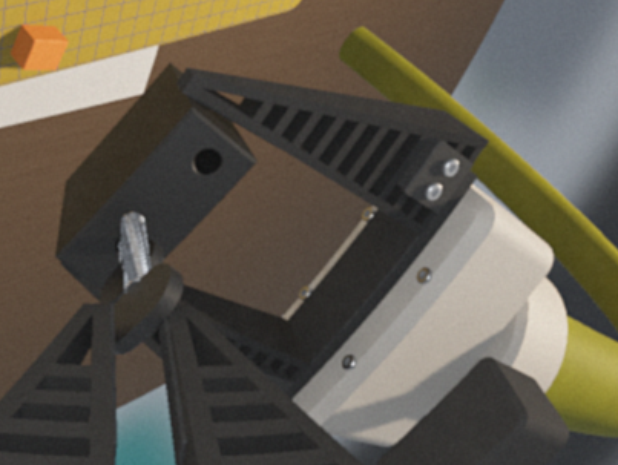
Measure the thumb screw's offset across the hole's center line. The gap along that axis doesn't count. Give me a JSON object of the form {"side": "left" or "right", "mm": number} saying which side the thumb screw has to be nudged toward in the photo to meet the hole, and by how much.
{"side": "right", "mm": 19}
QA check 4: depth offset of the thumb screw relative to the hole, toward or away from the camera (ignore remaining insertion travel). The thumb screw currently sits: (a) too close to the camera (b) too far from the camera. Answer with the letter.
b
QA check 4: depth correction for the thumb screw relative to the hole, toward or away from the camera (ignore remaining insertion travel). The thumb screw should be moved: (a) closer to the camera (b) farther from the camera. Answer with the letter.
a
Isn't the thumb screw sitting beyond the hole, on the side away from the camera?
Yes
